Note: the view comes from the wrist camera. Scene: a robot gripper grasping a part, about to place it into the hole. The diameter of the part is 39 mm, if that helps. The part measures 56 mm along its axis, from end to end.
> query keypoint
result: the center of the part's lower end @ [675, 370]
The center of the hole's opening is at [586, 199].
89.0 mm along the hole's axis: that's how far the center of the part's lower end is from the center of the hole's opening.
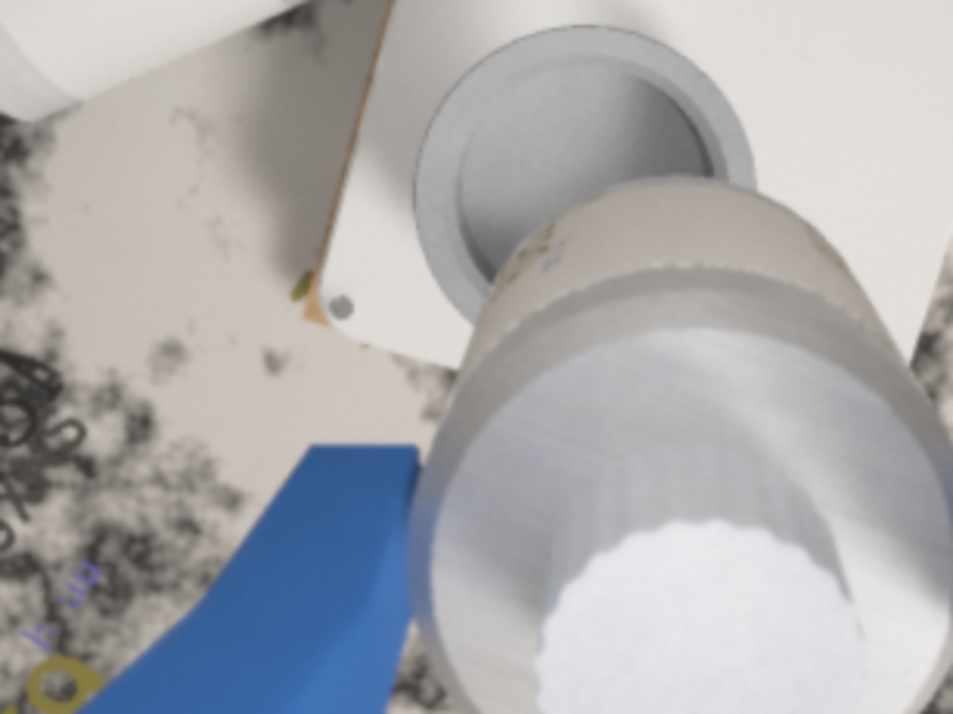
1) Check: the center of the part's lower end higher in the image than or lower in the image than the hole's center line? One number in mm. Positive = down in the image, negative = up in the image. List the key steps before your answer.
Leading end at [675, 370], hole at [586, 199]
Gap along the axis ≈ 89.0 mm
Pushed straight in, it lands at [624, 239]
Its miss has a component of 40.4 px down in the image
Scale that way ≈ 6.27 px/mm
Offset = 40.4 / 6.27 = 6.4 mm
Answer: +6.4

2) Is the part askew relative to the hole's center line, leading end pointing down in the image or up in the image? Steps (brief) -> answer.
Leading end at [675, 370]
50 mm back along its center line: [698, 628]
If it were straight, that would be at [747, 558]
The difference has a component of 70.7 px down in the image
At about 15.41 px/mm, that's 70.7 / 15.41 = 4.6 mm
Its back end leans asin(4.6 / 50) = 5° that way, so its leading end points up in the image
Answer: Up

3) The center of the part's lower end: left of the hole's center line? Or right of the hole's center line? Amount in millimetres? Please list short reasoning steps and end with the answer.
Leading end at [675, 370], hole at [586, 199]
Gap along the axis ≈ 89.0 mm
Pushed straight in, it lands at [624, 239]
Its miss has a component of 37.9 px right
Scale that way ≈ 6.32 px/mm
Offset = 37.9 / 6.32 = 6.0 mm
Answer: 6.0 mm right

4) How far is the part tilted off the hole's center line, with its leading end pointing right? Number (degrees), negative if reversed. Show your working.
Leading end at [675, 370]
50 mm back along its center line: [698, 628]
If it were straight, that would be at [747, 558]
The difference has a component of 47.9 px left
At about 16.04 px/mm, that's 47.9 / 16.04 = 3.0 mm
Its back end leans asin(3.0 / 50) = 3° that way, so its leading end points right
Answer: +3

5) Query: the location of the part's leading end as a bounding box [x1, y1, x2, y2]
[494, 192, 855, 537]

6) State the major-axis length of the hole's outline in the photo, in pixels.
263

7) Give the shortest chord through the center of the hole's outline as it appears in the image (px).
260

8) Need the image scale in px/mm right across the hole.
6.3

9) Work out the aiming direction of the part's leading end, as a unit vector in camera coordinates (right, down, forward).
[-0.01, -0.23, 0.97]

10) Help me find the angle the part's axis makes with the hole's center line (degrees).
6
